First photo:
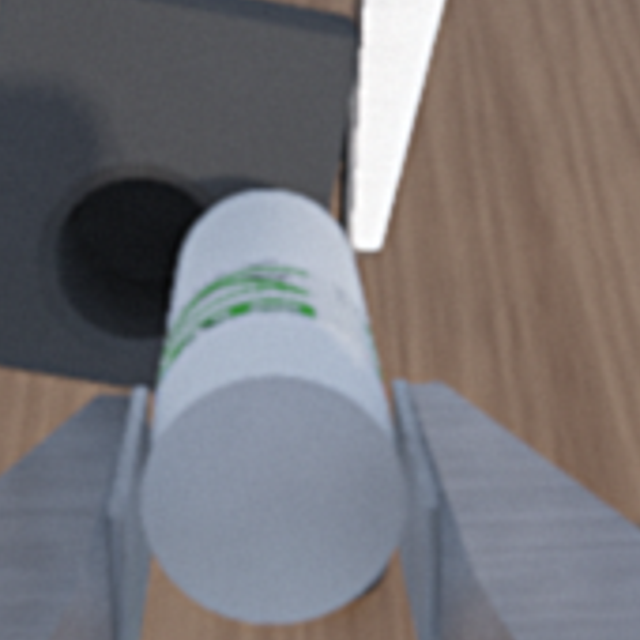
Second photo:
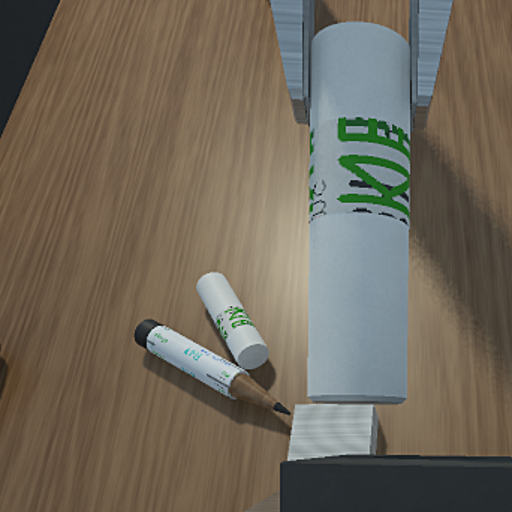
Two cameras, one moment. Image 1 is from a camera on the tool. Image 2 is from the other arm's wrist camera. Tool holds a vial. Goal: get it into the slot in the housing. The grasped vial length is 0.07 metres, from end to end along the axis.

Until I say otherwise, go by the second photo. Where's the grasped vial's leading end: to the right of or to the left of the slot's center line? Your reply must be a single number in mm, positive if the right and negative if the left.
-16

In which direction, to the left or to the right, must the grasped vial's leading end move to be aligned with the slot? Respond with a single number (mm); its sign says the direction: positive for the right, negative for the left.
+16

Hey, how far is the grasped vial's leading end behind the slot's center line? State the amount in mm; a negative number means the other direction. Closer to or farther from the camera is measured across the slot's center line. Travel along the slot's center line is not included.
-2

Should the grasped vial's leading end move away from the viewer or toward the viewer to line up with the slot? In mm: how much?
2 mm away

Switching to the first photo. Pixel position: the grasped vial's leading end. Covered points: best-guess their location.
[267, 274]

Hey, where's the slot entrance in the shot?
[138, 263]

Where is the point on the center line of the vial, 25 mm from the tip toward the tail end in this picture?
[269, 334]

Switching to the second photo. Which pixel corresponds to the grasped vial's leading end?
[357, 402]

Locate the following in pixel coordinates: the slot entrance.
[432, 457]

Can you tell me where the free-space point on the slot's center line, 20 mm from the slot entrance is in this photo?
[433, 360]

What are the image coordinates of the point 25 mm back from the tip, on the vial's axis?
[358, 278]

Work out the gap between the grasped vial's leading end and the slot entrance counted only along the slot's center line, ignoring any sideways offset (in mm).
11

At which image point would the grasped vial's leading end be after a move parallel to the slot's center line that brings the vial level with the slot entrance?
[356, 457]

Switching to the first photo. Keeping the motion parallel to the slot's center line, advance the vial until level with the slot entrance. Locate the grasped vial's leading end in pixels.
[266, 252]
